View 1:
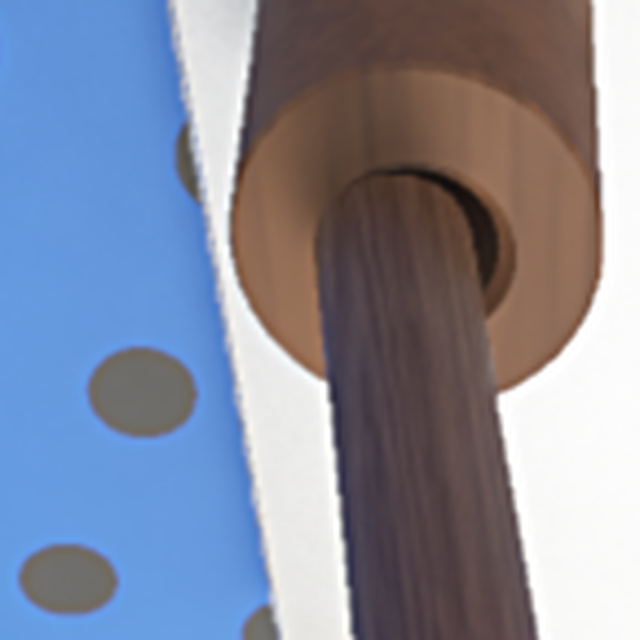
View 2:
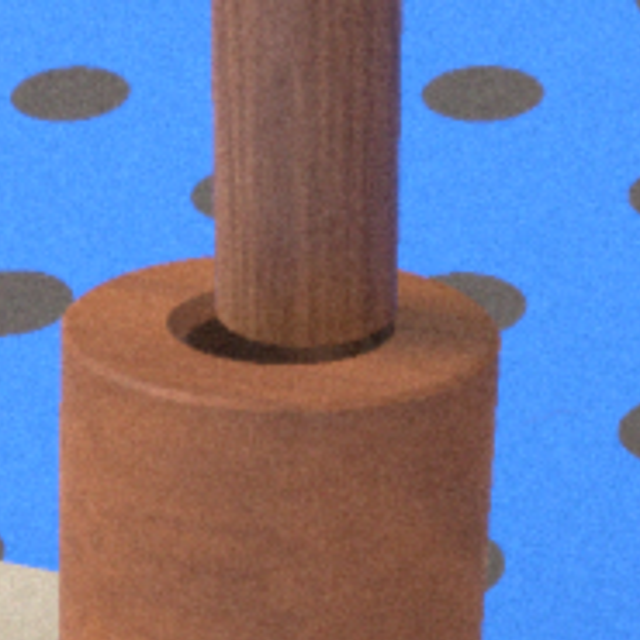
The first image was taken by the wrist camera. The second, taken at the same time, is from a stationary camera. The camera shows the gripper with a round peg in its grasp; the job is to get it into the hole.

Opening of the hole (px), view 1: (418, 257)
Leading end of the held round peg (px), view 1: (393, 250)
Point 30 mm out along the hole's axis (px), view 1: (405, 564)
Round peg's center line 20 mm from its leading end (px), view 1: (419, 444)
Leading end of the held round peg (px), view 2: (306, 305)
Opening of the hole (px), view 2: (280, 324)
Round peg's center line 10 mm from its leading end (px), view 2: (306, 151)
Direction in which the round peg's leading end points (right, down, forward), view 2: [0.03, 0.82, 0.57]
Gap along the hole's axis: 0.8 mm
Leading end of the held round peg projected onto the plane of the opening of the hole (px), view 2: (305, 317)
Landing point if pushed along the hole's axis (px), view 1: (393, 243)

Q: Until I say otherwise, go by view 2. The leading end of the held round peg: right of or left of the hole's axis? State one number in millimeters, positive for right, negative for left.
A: 1.5

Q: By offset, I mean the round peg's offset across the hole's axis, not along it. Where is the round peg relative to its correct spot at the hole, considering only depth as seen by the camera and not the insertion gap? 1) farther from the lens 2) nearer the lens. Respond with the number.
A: 1

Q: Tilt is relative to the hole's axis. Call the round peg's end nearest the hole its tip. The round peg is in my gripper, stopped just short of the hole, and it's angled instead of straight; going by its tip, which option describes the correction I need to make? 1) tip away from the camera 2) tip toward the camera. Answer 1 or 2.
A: 2

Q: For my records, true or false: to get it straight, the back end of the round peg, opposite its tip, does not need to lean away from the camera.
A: False

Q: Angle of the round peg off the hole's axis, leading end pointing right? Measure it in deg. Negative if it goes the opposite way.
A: 1.9

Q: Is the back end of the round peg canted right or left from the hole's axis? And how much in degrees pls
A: Left, 1.9°

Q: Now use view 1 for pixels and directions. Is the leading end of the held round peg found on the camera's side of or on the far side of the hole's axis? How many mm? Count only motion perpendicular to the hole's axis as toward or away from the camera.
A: Camera's side, 0.8 mm

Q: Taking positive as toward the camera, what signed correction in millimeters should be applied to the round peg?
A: -0.8 mm
